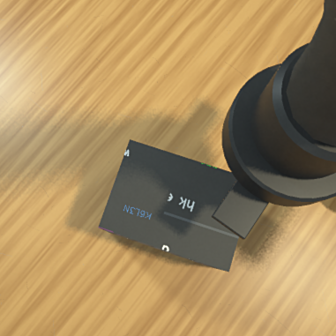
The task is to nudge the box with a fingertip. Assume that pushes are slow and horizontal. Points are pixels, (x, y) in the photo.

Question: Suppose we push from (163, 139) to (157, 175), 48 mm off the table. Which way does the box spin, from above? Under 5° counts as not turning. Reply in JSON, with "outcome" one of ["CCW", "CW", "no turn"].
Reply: {"outcome": "CCW"}
